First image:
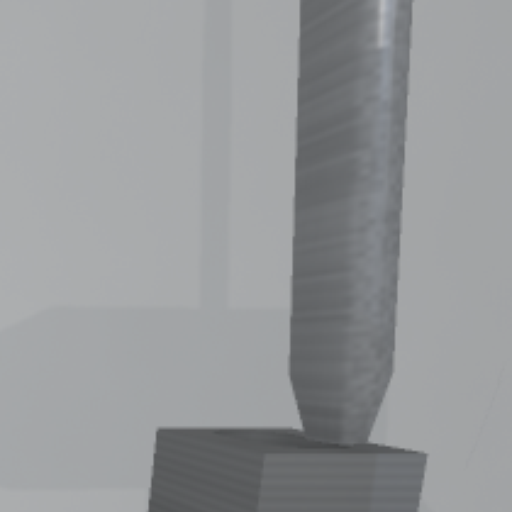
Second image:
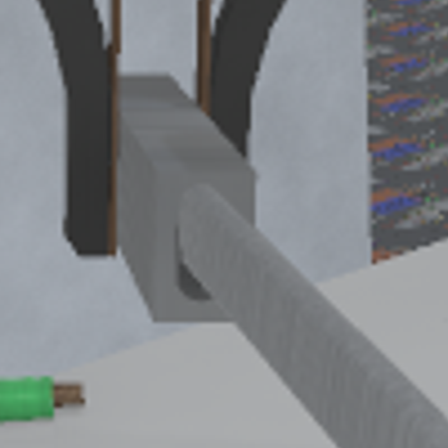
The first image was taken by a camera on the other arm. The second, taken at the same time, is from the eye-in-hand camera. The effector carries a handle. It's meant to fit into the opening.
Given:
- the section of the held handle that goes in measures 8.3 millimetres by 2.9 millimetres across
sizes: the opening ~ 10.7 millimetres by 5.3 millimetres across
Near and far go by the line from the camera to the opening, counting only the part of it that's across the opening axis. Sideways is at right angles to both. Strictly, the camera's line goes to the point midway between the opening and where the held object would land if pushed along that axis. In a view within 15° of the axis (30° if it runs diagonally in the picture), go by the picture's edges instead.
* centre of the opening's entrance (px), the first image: (277, 438)
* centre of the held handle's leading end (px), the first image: (335, 440)
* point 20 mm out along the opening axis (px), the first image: (324, 100)
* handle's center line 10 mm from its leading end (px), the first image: (342, 269)
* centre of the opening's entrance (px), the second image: (204, 247)
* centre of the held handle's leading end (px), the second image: (188, 214)
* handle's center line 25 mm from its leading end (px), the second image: (261, 293)
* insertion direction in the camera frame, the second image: [-0.01, -0.28, 0.96]
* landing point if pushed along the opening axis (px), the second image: (188, 214)
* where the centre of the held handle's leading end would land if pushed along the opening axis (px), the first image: (334, 445)
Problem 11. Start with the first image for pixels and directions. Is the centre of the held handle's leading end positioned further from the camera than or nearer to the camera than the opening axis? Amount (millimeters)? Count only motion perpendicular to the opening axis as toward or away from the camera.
nearer, 2 mm
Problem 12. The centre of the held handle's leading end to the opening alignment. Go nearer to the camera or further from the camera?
further
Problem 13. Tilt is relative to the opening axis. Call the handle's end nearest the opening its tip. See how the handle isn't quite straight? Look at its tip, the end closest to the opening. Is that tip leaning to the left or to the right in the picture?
Right
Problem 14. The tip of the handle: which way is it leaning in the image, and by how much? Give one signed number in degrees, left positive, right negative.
-5°
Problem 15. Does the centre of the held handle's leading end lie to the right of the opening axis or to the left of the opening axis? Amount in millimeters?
right, 3 mm
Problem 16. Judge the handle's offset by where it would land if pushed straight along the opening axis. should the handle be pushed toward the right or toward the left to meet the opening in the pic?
toward the left
